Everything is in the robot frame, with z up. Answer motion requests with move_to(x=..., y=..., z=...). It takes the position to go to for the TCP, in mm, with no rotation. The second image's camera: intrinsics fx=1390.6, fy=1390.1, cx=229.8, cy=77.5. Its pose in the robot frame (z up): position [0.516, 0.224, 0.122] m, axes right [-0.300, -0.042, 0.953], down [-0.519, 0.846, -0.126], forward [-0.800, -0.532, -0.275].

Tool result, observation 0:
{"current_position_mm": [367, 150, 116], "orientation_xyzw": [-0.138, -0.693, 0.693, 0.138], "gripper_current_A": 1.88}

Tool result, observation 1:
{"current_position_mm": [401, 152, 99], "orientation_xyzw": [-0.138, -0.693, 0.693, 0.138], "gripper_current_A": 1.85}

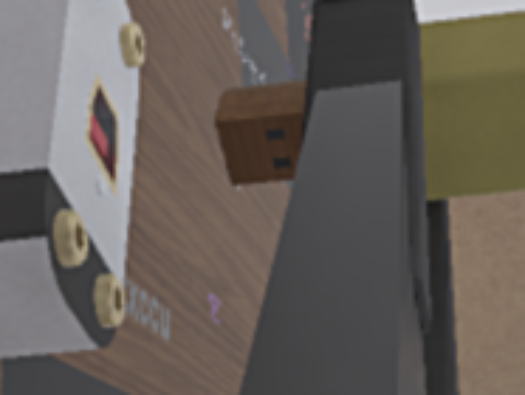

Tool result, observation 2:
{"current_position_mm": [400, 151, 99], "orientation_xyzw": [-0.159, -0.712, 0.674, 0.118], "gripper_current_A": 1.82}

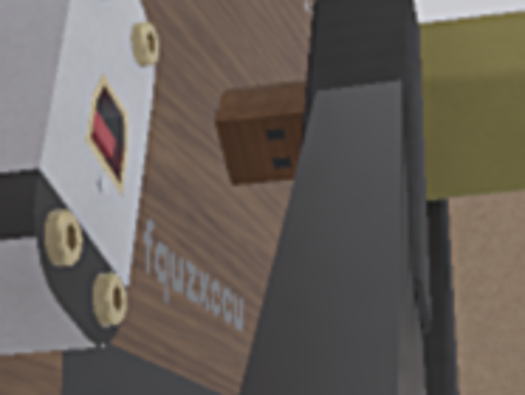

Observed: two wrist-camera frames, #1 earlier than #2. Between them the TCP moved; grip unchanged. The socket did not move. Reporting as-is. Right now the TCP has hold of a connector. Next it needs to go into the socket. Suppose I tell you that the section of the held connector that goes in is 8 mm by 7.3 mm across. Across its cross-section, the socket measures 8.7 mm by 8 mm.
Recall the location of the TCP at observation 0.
[367, 150, 116]
